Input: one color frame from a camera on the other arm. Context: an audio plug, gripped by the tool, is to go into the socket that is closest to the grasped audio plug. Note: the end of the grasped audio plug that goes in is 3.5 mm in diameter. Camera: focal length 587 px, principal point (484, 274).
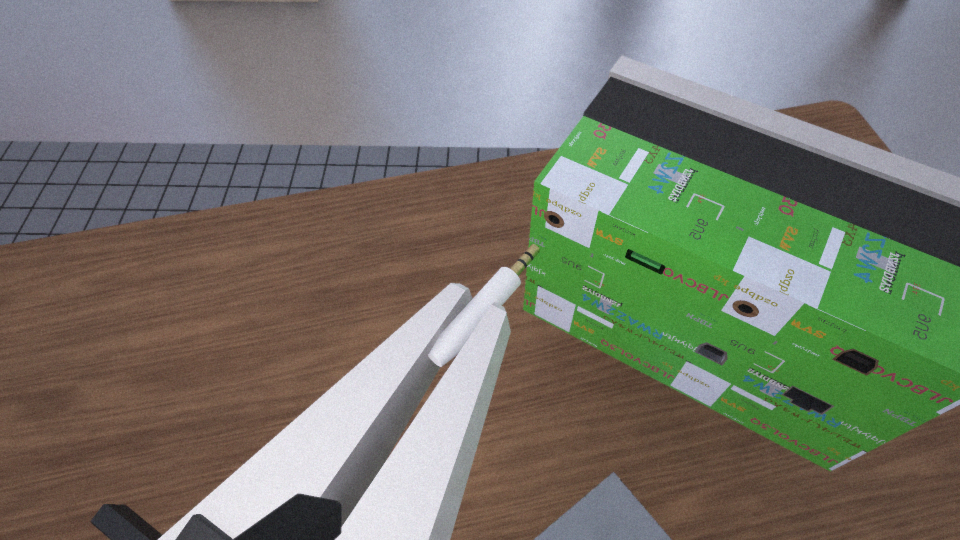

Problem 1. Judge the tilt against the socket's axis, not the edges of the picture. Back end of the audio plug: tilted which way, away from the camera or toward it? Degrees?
Away from the camera, 2°
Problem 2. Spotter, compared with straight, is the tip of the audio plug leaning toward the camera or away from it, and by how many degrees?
Toward the camera, 2°
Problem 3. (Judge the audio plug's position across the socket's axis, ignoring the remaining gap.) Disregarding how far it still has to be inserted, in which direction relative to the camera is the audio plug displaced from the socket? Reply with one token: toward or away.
away
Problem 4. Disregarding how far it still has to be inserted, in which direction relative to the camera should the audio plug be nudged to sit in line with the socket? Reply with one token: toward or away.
toward
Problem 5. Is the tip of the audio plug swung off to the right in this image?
Yes.
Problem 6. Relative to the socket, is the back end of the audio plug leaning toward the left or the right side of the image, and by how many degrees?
Toward the left side, 6 degrees
